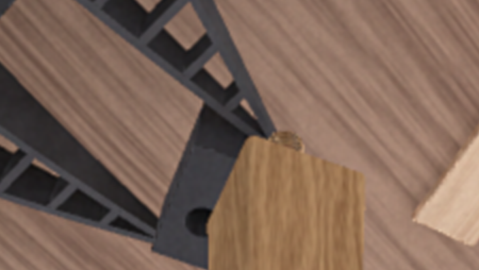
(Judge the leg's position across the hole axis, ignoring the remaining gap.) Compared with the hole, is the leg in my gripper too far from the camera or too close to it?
It's too close to the camera.
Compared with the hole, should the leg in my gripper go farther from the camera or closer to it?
It should go farther from the camera.
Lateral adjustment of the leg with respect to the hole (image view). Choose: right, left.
Left
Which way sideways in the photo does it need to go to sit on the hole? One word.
left
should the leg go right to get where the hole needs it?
no
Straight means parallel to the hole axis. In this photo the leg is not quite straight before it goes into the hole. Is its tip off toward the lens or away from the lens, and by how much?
Toward the lens, 5°
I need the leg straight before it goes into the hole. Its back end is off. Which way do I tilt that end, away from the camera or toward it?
Toward the camera.
